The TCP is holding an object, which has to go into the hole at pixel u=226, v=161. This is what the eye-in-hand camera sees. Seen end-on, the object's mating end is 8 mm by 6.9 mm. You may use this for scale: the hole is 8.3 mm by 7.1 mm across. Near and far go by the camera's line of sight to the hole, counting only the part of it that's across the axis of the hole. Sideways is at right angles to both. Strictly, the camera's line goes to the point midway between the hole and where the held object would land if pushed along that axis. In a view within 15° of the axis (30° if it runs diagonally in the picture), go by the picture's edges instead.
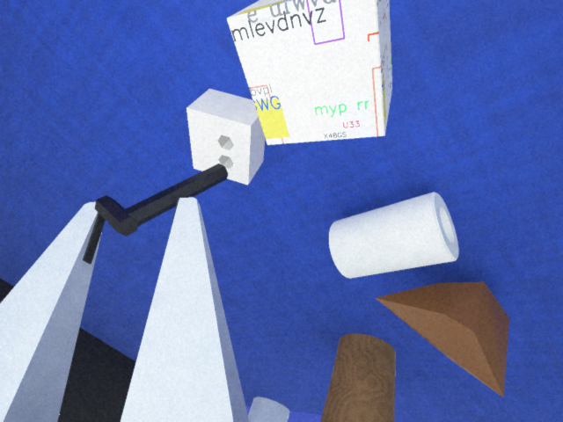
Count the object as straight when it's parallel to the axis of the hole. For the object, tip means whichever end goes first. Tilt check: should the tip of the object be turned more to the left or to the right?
left

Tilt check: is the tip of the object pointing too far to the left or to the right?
right

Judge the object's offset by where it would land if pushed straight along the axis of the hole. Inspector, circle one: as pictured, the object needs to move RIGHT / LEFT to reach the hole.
Left

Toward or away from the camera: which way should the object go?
Away from the camera

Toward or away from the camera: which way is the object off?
Toward the camera

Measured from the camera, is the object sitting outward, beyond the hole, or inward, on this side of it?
Inward

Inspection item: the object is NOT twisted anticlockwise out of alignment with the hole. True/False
False
